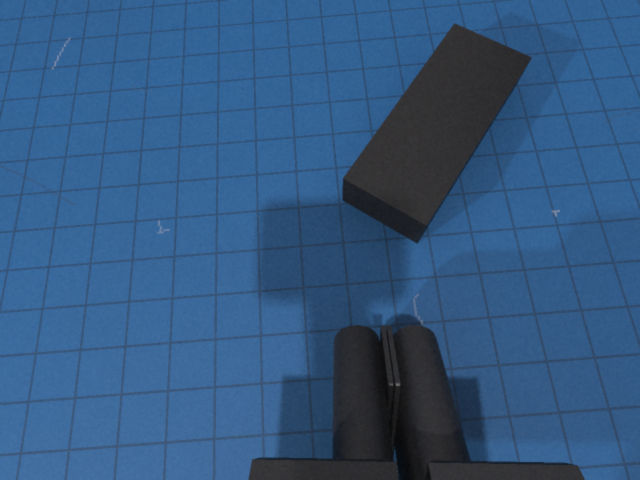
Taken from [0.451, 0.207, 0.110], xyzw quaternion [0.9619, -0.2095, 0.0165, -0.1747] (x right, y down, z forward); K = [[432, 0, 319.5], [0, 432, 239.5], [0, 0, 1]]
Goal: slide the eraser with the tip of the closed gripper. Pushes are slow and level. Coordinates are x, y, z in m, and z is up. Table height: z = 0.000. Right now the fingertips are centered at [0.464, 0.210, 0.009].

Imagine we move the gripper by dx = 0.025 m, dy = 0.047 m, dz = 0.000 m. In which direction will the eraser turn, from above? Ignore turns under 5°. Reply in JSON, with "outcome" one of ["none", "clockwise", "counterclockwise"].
{"outcome": "clockwise"}

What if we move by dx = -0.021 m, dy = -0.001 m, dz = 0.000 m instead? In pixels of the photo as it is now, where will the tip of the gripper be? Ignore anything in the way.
[298, 409]

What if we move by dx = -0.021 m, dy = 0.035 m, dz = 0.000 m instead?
[241, 267]
